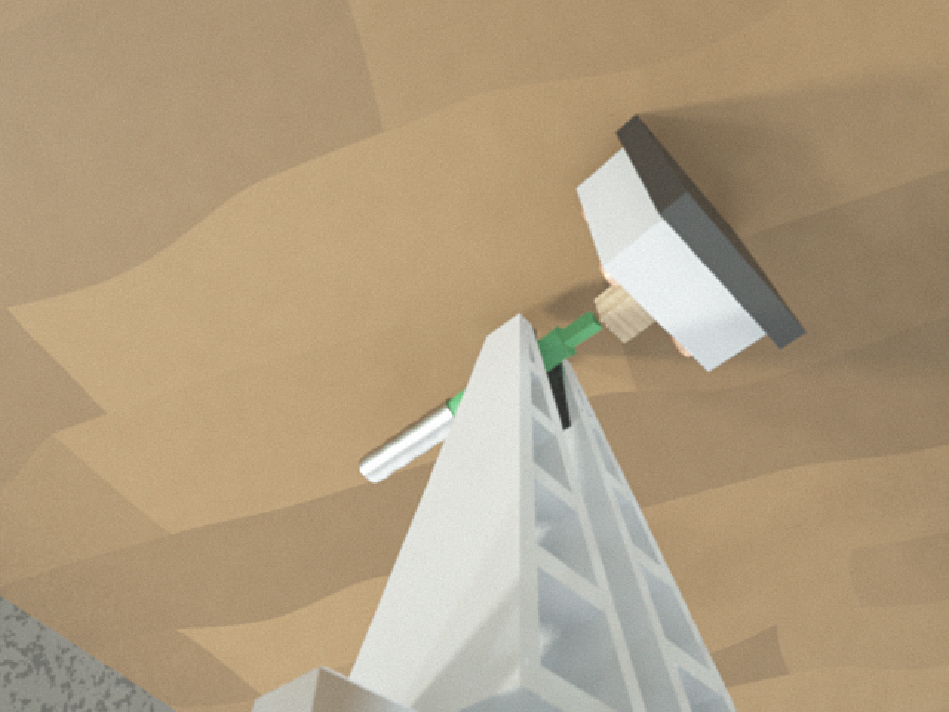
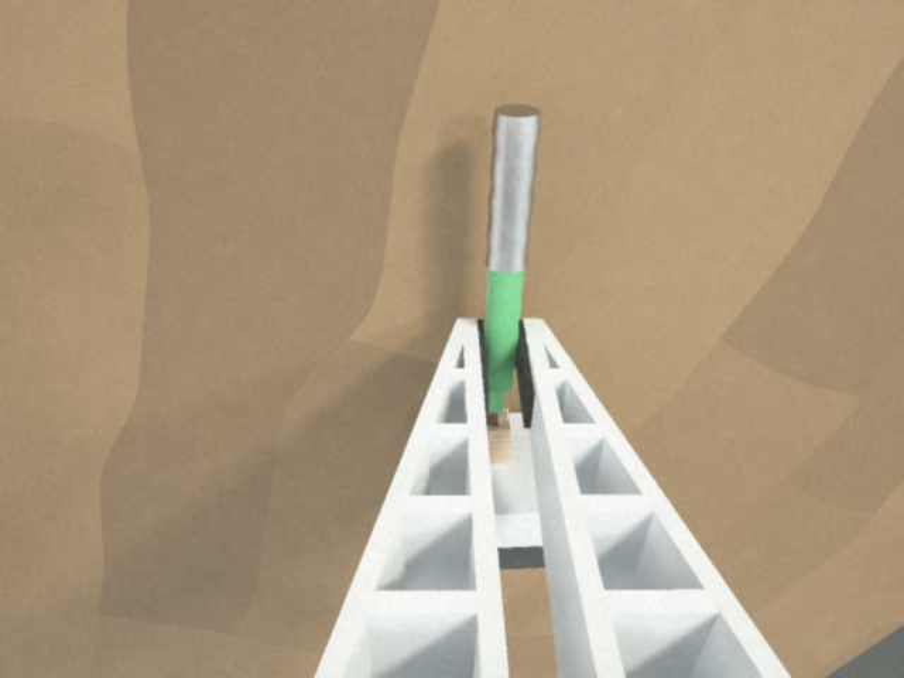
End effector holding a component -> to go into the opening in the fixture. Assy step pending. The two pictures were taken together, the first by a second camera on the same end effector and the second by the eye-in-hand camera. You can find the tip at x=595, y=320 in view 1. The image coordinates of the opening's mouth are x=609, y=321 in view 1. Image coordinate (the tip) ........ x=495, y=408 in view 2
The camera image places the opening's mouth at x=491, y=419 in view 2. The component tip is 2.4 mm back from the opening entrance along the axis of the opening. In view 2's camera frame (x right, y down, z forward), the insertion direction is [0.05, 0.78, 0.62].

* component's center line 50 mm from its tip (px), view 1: x=439, y=423
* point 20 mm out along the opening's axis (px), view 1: x=544, y=369
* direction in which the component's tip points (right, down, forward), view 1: [0.75, -0.52, -0.40]
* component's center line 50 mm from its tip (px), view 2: x=508, y=236
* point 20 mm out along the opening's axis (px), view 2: x=489, y=360
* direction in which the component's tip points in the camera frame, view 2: [-0.01, 0.79, 0.61]
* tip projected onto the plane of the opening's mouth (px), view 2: x=496, y=415
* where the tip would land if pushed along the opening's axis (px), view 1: x=604, y=314

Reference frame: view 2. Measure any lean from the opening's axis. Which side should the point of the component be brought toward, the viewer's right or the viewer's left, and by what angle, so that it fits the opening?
The viewer's right, 4°

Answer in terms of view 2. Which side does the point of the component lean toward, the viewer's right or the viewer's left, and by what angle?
The viewer's left, 4°

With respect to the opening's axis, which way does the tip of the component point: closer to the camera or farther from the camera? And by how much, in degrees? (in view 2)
closer, 1°

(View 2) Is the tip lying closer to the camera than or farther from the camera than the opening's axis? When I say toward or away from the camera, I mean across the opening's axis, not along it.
farther

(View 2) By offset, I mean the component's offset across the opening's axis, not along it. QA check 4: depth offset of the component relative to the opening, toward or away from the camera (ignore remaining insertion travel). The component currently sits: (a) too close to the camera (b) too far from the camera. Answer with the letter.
b
